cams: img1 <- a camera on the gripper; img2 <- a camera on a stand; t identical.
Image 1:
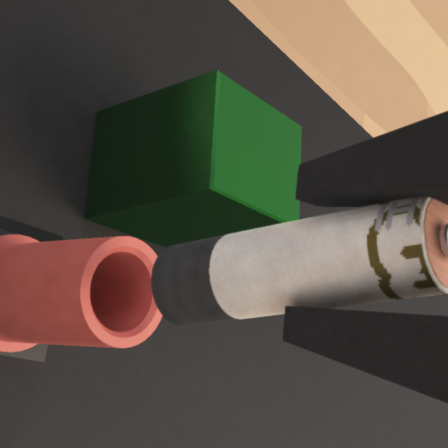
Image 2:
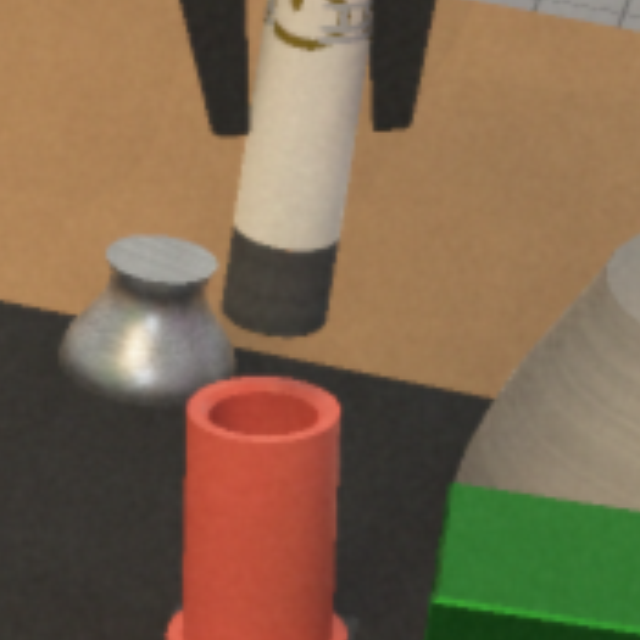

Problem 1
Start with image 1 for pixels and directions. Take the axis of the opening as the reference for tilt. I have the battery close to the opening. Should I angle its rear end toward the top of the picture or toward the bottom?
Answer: Bottom
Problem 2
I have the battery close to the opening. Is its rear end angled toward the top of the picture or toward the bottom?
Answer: Top
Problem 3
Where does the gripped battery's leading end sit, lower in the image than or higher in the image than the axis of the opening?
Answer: higher
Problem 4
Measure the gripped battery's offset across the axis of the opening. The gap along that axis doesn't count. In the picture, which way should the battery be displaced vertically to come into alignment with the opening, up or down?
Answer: Down
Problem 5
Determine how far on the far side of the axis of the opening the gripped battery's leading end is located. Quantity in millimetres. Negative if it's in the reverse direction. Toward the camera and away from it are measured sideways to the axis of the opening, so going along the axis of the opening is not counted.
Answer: -0.1
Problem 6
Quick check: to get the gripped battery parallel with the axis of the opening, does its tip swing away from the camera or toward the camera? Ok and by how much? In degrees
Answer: 2° away
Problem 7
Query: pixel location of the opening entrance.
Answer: (126, 291)
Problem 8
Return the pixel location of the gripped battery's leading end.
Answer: (179, 285)
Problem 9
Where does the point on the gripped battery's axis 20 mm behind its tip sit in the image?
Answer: (271, 270)
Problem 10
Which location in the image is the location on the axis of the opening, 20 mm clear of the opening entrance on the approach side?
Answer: (207, 290)
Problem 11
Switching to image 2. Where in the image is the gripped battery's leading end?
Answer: (273, 315)
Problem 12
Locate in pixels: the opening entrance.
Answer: (263, 408)
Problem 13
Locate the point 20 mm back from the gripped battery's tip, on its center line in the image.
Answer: (294, 180)
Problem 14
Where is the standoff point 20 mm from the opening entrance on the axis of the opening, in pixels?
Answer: (267, 272)
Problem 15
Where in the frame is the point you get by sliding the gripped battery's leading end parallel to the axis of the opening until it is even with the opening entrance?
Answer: (270, 408)
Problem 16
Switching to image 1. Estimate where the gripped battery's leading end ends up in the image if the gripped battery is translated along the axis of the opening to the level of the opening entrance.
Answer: (125, 286)
